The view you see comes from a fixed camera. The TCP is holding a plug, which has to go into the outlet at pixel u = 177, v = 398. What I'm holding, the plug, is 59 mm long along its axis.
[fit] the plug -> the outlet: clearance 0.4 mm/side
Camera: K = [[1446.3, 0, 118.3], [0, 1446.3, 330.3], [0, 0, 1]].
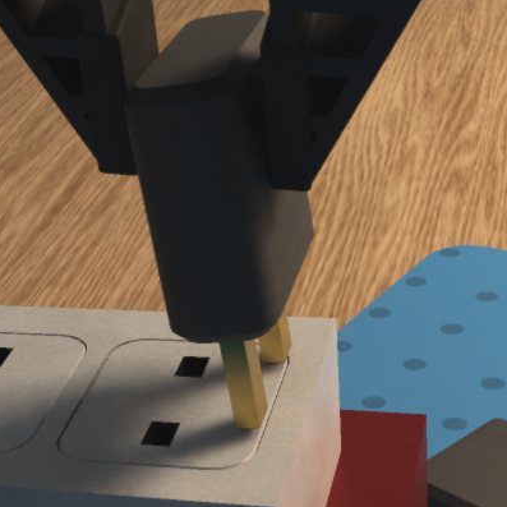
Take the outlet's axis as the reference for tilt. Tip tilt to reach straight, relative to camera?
2° away from the camera.
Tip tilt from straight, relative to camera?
2° toward the camera.
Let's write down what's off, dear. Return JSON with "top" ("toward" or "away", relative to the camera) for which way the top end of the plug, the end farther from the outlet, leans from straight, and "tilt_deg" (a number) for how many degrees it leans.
{"top": "away", "tilt_deg": 2}
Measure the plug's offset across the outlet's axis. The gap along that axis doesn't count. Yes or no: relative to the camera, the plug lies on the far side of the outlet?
Yes
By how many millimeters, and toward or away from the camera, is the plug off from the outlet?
1 mm away from the camera.
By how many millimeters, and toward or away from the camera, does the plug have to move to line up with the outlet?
1 mm toward the camera.
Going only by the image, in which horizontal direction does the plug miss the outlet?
Rightward
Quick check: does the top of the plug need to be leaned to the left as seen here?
No.
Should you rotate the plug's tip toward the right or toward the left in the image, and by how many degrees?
Toward the left, 6°
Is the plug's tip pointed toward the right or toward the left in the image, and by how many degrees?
Toward the right, 6°
